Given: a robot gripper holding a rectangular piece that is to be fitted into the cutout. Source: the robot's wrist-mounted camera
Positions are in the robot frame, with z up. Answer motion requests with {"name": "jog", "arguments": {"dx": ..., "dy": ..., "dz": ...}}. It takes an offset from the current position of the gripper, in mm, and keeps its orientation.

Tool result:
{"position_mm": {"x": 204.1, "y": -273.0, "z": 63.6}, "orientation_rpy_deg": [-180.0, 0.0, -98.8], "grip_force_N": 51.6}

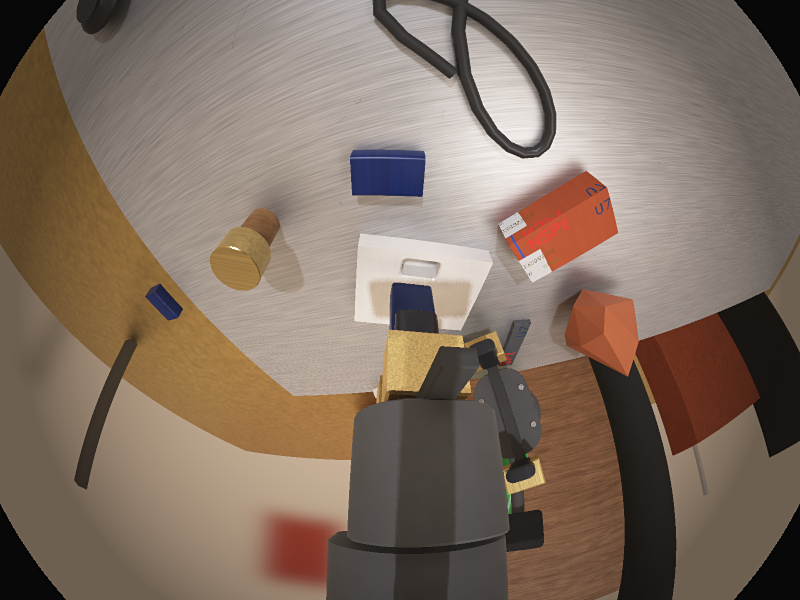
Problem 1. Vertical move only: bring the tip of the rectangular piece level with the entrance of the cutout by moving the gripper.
{"name": "jog", "arguments": {"dx": 0.0, "dy": 0.0, "dz": -20.5}}
